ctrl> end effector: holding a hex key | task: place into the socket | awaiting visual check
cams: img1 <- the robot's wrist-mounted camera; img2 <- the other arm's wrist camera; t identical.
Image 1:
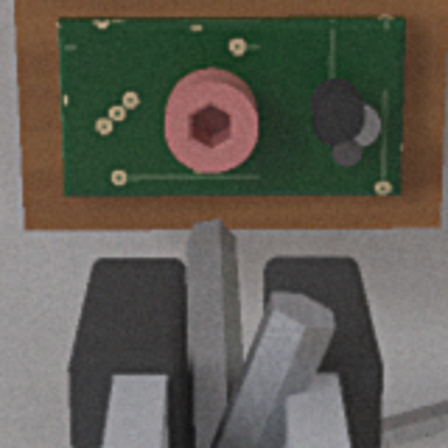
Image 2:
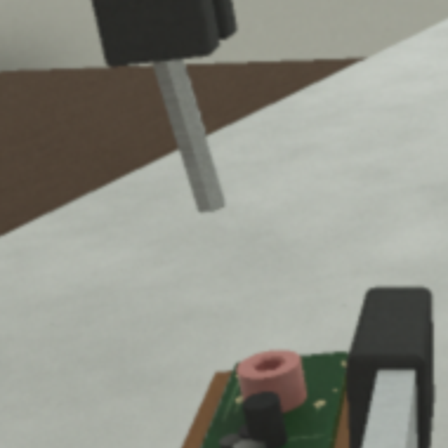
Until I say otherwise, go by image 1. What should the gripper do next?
Tilt the hex key's tail end 5° towards the camera, pivoting on its tip. Twist it 20° counterclockwise, as seen from its tail end. Move the hex key 4.4 mm towards the camera. Then slide it straight in.

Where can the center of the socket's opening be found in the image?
(211, 127)

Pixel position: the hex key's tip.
(210, 239)

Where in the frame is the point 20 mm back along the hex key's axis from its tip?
(213, 325)

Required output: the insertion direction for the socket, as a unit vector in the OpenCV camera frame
[0.00, -0.30, 0.95]

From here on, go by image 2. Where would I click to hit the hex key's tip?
(212, 208)

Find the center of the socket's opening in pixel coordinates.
(268, 363)

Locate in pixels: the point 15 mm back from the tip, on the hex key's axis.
(187, 124)

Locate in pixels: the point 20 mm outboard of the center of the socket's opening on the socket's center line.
(248, 260)

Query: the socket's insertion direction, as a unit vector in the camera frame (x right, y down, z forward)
[0.11, 0.93, 0.35]

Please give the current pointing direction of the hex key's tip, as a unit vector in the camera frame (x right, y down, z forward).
[0.19, 0.91, 0.37]

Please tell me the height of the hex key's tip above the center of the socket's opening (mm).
30.0

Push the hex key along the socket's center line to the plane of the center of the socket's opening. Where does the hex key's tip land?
(244, 366)

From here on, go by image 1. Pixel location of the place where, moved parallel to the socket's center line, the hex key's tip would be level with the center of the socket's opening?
(212, 162)
